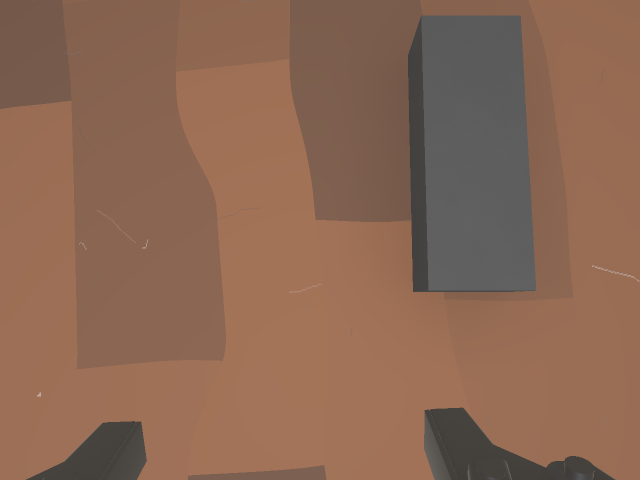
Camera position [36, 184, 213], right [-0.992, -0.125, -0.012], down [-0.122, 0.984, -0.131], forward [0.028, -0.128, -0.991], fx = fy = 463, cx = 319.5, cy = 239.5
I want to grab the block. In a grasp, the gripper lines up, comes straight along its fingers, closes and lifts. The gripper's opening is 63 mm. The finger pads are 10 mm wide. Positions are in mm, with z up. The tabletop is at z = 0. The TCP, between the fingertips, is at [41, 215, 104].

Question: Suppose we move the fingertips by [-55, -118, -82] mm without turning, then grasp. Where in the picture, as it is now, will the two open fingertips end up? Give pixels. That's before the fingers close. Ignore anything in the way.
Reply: [392, 116] and [538, 109]

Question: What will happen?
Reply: It's held firmly, and lifts cleanly.

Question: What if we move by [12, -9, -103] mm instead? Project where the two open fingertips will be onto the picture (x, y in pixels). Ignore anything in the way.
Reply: [209, 347] and [349, 341]

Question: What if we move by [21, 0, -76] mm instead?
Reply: [166, 375] and [328, 368]

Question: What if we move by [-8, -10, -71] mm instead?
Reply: [242, 361] and [408, 354]

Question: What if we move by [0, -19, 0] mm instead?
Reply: [158, 356] and [431, 345]

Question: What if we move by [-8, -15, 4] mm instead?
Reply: [184, 380] and [469, 368]
